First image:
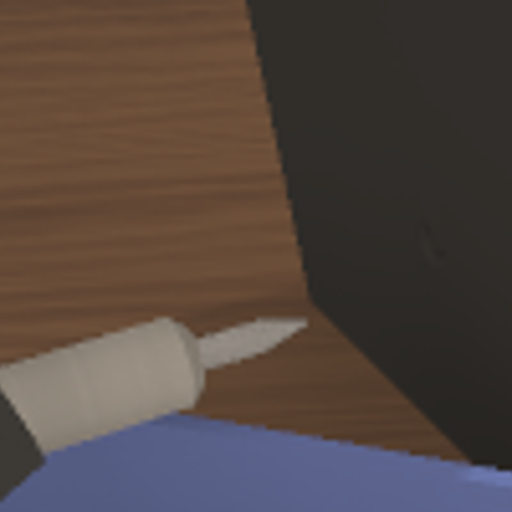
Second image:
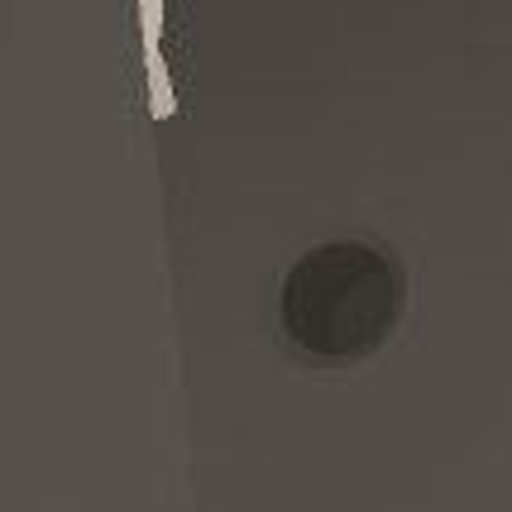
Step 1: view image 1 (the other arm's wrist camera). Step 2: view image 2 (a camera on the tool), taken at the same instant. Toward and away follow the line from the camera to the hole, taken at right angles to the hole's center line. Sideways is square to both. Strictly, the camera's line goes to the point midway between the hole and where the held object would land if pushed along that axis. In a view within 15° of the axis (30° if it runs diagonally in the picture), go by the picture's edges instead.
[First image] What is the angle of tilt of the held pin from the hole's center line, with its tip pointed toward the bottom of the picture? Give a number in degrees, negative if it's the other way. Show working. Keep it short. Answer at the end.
Tip at (307, 321)
30 mm back along its center line: (67, 396)
If it were straight, that would be at (77, 421)
The difference has a component of 26.2 px toward the top of the picture
At about 8.5 px/mm, that's 26.2 / 8.5 = 3.1 mm
Its back end leans asin(3.1 / 30) = 6° that way, so its tip points toward the bottom of the picture
=> 6

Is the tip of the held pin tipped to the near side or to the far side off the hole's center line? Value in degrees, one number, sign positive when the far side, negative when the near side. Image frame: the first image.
-1

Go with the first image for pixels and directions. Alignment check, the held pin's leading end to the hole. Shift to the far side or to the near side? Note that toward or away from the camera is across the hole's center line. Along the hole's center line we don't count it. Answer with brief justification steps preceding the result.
The first image: tip at (307, 321), hole at (429, 243)
The second image: tip at (168, 108), hole at (331, 294)
Let g be the gap along the axis, d the offset away from the first image's camera, and s the offset downward in the first image
s ≈ 3.0 mm
In the first image it looks 17.7 mm out along the axis: 0.94 g + 0.34 d = 17.7
In the second image it looks -3.2 mm across the axis (down is positive): -0.9 d - 0.43 s = -3.2
Solving: g = 18.1 mm, d = 2.1 mm
=> Near side

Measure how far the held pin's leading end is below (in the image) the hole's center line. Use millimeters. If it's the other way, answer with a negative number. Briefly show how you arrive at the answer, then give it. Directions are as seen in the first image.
Tip at (307, 321), hole at (429, 243)
Gap along the axis ≈ 18.0 mm
Pushed straight in, it lands at (433, 267)
Its miss has a component of 23.5 px toward the bottom of the picture
Scale that way ≈ 7.83 px/mm
Offset = 23.5 / 7.83 = 3.0 mm
=> 3.0

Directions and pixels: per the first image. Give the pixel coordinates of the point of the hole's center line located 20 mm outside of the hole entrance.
(287, 303)

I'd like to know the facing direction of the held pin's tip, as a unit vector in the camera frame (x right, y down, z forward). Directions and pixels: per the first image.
[0.85, -0.27, 0.45]

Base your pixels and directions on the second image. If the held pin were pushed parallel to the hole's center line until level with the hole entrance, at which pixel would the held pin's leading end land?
(338, 213)
